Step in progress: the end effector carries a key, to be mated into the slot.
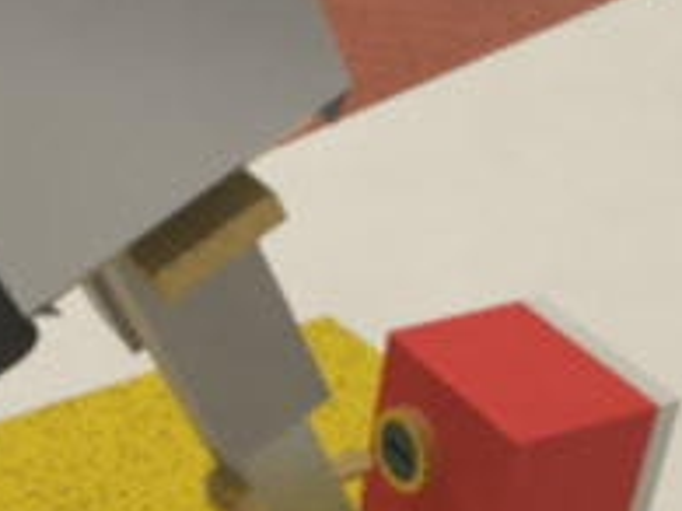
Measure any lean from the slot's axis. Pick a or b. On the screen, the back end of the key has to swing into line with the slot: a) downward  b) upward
b

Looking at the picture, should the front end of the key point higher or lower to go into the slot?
lower
